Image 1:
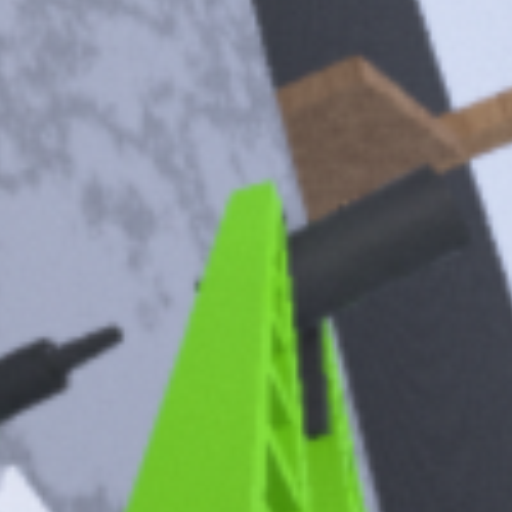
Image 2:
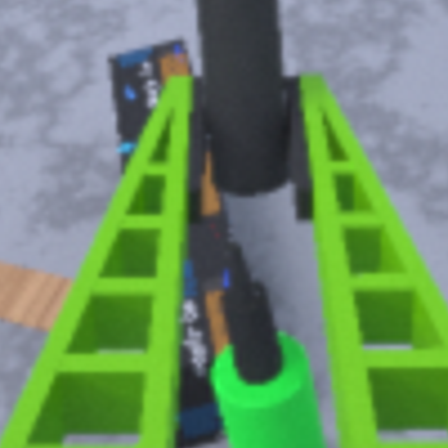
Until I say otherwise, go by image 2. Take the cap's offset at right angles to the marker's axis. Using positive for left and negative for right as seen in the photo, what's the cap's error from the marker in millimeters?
-5 mm
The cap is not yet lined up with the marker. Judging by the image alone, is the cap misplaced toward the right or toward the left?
Toward the right
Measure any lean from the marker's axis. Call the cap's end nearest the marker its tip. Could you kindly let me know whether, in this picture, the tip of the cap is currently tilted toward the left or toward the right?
The tip is tilted toward the left.
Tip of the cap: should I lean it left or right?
Right.
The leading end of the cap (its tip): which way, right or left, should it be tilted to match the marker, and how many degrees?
Right, 7°
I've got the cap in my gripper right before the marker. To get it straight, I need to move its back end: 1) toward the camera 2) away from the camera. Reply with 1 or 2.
1
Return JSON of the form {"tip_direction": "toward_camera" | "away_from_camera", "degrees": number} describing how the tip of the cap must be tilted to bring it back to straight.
{"tip_direction": "away_from_camera", "degrees": 13}
